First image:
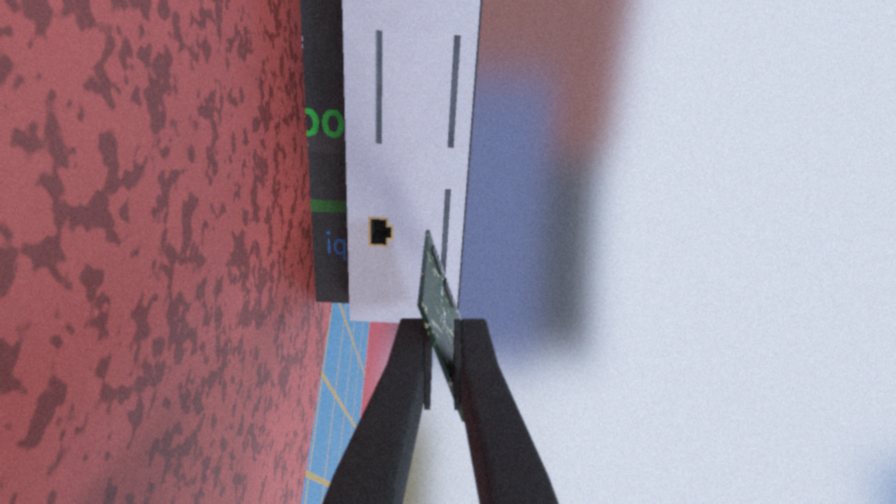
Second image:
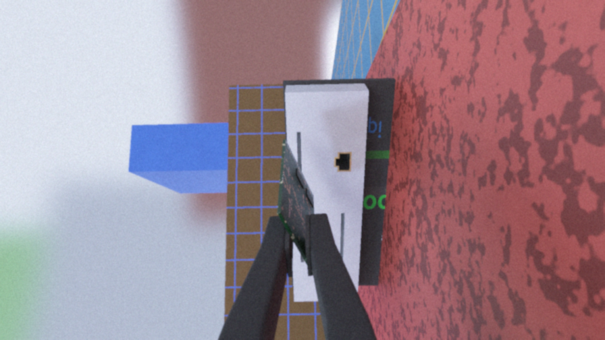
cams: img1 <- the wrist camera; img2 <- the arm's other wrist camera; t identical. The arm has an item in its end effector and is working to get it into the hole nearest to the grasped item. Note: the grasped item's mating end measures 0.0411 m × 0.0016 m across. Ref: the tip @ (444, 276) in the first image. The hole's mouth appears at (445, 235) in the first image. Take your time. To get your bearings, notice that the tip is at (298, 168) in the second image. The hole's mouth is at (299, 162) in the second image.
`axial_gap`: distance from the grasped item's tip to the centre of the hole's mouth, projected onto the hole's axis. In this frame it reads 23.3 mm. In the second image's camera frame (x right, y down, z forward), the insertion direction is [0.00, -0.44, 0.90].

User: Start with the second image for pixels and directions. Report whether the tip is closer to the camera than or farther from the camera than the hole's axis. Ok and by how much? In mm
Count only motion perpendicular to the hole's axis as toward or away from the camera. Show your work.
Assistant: The second image: tip at (298, 168), hole at (299, 162)
The first image: tip at (444, 276), hole at (445, 235)
Let g be the gap along the axis, d the offset away from the second image's camera, and s the offset to the right in the second image
s ≈ -0.4 mm
In the second image it looks 3.3 mm out along the axis: 0.42 g + 0.91 d = 3.3
In the first image it looks 16.2 mm out along the axis: 0.41 g - 0.91 d - 0.08 s = 16.2
Solving: g = 23.5 mm, d = -7.2 mm
=> Closer, 7.2 mm

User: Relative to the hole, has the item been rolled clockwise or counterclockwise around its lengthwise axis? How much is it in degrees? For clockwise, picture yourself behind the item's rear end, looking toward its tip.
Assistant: Counterclockwise, 21°

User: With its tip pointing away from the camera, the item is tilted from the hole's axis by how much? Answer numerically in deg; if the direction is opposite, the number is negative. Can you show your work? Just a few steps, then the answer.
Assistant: Tip at (298, 168)
50 mm back along its center line: (298, 224)
If it were straight, that would be at (298, 216)
The difference has a component of 8.5 px farther from the camera
At about 1.83 px/mm, that's 8.5 / 1.83 = 4.6 mm
Its rear end leans asin(4.6 / 50) = 5° that way, so its tip points closer to the camera
=> -5

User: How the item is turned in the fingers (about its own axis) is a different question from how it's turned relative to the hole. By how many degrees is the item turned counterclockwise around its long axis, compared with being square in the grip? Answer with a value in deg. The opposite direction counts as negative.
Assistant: 19
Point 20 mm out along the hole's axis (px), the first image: (445, 256)
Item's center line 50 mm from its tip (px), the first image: (443, 339)
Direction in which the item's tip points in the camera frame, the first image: [0.00, -0.36, 0.93]
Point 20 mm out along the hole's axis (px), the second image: (299, 177)
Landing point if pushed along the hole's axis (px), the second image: (299, 152)
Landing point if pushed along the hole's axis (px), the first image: (444, 250)
